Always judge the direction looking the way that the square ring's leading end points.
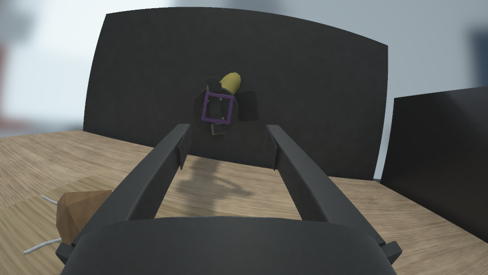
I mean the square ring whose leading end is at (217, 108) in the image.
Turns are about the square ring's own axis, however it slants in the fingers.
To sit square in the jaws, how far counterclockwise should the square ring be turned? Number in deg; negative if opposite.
-16
